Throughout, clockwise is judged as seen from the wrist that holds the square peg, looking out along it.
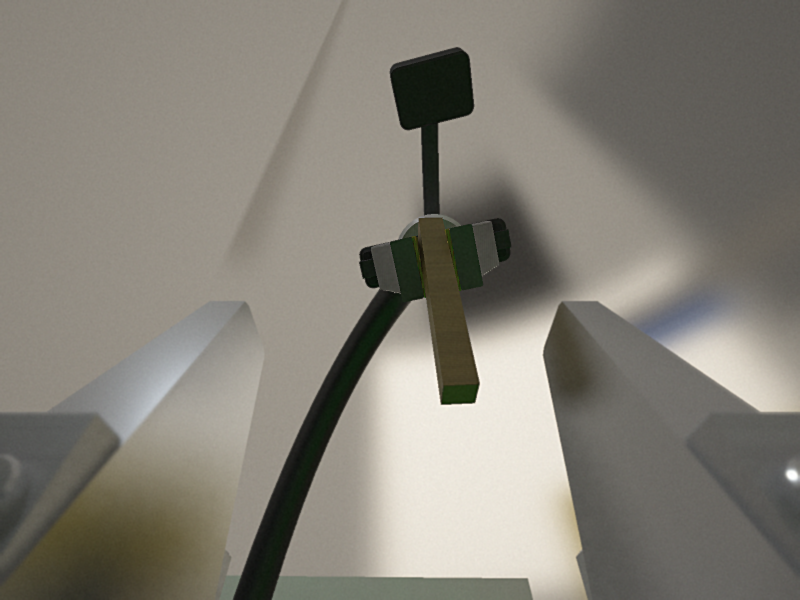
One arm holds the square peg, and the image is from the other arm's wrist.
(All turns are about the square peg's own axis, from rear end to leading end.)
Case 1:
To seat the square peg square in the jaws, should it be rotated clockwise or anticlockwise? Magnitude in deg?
12° clockwise

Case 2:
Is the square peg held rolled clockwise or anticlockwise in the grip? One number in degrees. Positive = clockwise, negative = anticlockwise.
-12
